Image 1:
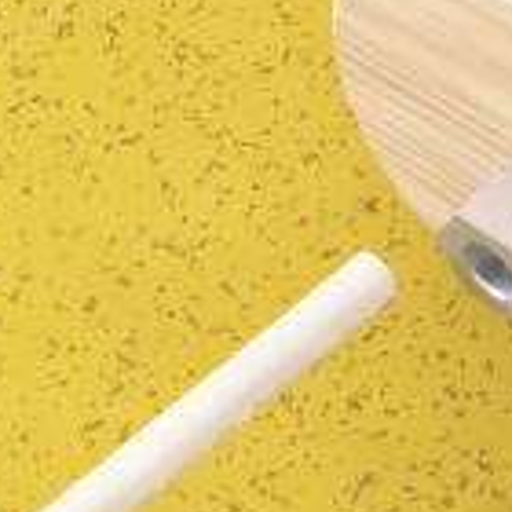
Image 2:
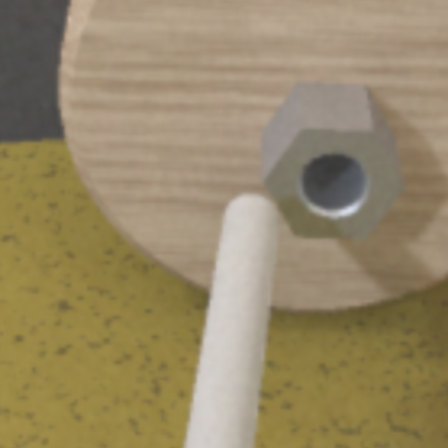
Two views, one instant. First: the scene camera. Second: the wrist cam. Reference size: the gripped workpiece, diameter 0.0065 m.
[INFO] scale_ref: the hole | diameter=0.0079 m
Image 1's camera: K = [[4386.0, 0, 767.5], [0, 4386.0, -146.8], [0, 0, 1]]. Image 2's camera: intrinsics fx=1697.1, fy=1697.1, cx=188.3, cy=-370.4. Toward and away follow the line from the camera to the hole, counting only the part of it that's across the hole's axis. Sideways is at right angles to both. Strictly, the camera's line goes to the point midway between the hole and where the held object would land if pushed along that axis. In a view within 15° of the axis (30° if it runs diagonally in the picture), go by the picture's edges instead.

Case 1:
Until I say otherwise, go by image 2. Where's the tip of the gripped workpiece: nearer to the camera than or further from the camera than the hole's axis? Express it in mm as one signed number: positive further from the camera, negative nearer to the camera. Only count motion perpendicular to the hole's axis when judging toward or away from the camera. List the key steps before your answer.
Image 2: tip at (252, 219), hole at (333, 184)
Image 1: tip at (378, 274), hole at (490, 271)
Let g be the gap along the axis, d the offset away from image 2's camera, and s the offset to the right in image 2
s ≈ -10.1 mm
In image 2 it looks 2.9 mm out along the axis: 0.54 g + 0.84 d + 0.04 s = 2.9
In image 1 it looks 9.3 mm out along the axis: 0.9 g + 0.35 d - 0.24 s = 9.3
Solving: g = 8.1 mm, d = -1.3 mm
Final answer: -1.3
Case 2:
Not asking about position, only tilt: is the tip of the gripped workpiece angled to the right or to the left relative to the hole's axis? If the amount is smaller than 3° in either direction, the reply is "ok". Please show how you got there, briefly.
Tip at (252, 219)
30 mm back along its center line: (227, 389)
If it were straight, that would be at (257, 392)
The difference has a component of 29.4 px to the left
At about 9.92 px/mm, that's 29.4 / 9.92 = 3.0 mm
Its rear end leans asin(3.0 / 30) = 6° that way, so its tip points to the right
Final answer: Right
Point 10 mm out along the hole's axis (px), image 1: (435, 327)
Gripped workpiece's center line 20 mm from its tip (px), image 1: (252, 377)
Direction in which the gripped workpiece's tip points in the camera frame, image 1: [0.68, -0.55, 0.48]
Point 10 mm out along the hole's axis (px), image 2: (339, 233)
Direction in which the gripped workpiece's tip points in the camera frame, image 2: [0.12, -0.24, 0.96]
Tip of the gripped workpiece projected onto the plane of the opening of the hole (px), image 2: (250, 180)
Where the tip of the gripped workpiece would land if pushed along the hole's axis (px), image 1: (423, 229)
